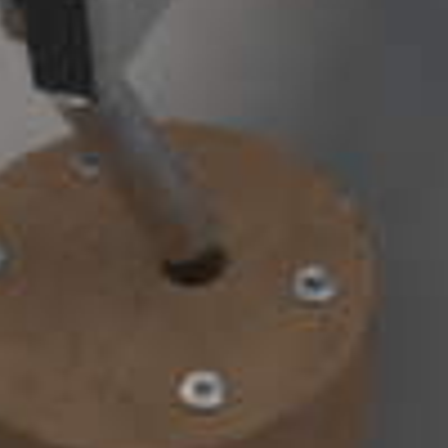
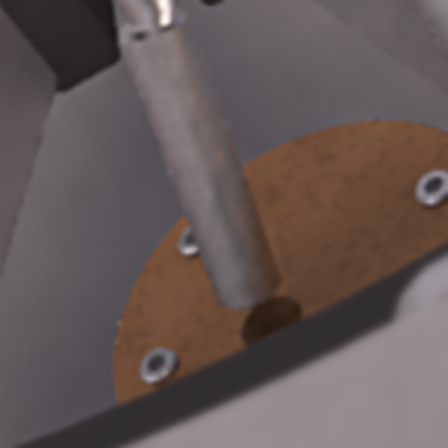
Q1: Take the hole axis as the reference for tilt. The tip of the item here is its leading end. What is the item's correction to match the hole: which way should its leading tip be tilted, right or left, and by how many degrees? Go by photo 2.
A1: Right, 16.8 degrees
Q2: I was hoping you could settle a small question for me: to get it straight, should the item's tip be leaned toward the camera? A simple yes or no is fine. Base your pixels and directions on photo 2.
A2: No
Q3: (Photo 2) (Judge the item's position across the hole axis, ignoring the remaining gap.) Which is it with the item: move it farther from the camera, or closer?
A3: Move it closer to the camera, 1 mm.
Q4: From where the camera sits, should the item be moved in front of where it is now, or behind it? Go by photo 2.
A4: in front
